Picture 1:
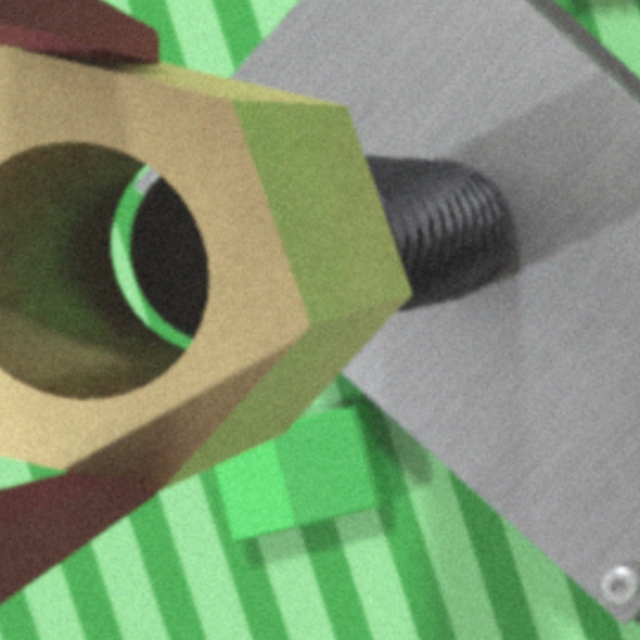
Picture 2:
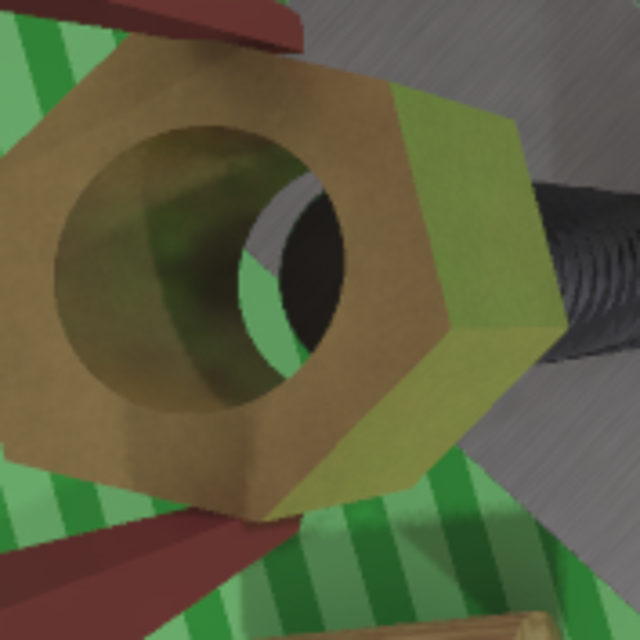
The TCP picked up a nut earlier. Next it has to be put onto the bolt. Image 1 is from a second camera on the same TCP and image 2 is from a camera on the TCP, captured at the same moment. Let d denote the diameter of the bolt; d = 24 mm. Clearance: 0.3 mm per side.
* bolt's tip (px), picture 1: [224, 248]
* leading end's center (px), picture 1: [220, 249]
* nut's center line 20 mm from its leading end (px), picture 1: [82, 271]
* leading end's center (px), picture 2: [359, 277]
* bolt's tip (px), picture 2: [385, 276]
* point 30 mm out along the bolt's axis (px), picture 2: [138, 282]
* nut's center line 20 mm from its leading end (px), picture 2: [203, 268]
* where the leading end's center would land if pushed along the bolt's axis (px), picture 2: [374, 277]
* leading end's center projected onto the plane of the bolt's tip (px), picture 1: [233, 248]
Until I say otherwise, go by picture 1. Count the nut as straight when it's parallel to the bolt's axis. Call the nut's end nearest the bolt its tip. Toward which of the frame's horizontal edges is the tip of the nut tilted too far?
Toward the top edge
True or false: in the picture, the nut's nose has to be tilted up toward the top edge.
False
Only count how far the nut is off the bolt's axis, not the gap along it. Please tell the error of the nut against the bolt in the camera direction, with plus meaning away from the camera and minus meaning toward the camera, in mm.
-1.1 mm
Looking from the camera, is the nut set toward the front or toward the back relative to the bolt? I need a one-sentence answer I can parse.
It is set toward the front.
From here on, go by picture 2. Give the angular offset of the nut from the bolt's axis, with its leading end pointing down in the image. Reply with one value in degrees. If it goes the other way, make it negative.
3
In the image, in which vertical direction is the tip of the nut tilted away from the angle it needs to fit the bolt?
Down
